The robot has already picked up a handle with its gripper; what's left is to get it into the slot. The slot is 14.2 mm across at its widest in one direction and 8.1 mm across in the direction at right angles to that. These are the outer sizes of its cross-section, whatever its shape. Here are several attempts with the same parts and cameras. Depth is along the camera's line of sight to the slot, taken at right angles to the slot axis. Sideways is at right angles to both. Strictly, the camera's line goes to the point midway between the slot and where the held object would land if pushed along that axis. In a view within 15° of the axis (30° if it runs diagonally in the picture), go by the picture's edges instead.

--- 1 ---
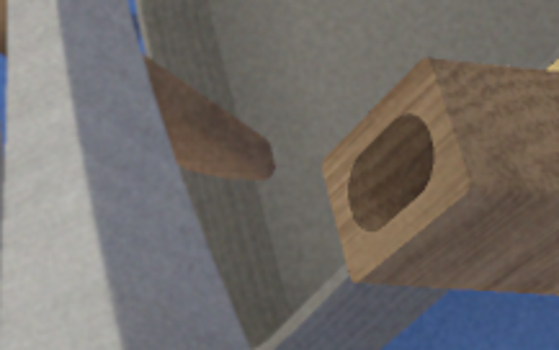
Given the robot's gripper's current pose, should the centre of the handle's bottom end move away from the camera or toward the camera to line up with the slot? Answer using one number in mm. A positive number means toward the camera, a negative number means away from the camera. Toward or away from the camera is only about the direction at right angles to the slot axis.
2.3
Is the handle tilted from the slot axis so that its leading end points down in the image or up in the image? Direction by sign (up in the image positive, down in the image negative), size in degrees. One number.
-17.4
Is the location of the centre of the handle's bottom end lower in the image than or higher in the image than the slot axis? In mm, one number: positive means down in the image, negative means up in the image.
0.6
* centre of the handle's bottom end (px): (247, 168)

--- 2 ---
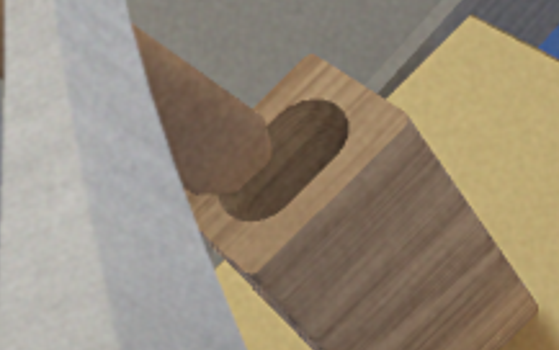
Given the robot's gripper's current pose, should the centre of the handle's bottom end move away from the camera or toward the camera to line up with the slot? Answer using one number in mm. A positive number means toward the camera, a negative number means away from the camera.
1.1
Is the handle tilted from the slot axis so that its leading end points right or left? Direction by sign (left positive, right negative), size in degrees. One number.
-9.6
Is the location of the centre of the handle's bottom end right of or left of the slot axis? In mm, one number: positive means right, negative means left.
-2.9
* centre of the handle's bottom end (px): (247, 168)

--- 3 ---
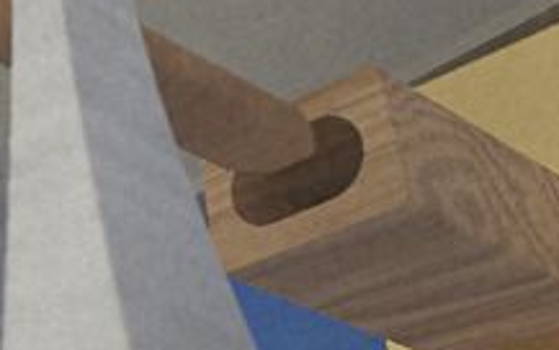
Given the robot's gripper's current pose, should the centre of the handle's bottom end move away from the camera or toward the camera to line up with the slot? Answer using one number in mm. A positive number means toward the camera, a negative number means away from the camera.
1.3
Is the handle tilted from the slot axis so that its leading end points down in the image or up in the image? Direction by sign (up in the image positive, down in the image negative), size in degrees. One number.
0.0
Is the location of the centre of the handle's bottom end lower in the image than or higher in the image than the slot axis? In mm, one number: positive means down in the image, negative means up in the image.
-1.2
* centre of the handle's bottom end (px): (289, 153)
